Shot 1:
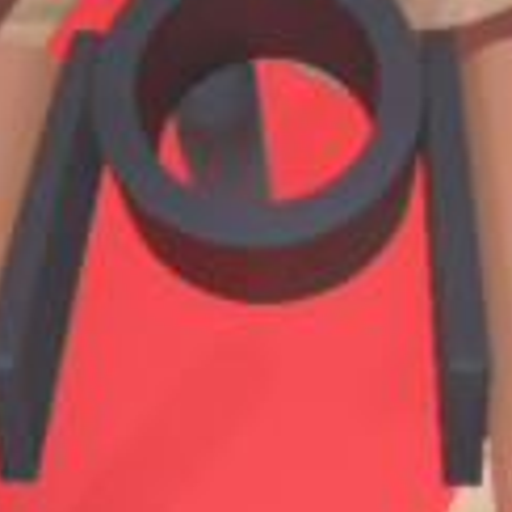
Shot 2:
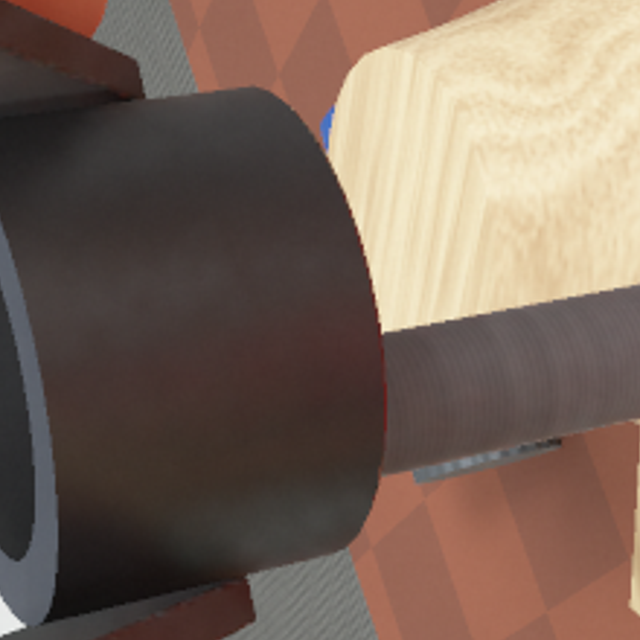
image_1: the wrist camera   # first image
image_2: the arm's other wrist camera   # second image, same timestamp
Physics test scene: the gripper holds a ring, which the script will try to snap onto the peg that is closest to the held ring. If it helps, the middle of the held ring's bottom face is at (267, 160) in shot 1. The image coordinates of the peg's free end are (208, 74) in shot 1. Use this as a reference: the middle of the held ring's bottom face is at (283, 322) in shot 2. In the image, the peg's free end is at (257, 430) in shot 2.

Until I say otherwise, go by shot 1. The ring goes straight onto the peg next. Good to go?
No. Shift the ring 4 mm left and 8 mm away from the camera. Then guide it straight on.
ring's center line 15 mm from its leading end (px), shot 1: (257, 88)
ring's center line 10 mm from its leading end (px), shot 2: (94, 357)
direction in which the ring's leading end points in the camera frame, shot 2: [0.90, -0.18, 0.40]
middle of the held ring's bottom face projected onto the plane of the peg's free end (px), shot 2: (286, 322)
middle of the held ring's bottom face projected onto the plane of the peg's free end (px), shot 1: (267, 161)
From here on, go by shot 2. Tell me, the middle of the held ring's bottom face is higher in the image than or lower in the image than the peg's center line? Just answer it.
higher
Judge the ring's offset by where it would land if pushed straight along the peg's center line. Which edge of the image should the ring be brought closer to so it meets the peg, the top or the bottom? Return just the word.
bottom
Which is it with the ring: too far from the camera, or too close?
Too close to the camera, 7 mm.
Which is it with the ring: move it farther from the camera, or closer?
Move it farther from the camera, 7 mm.
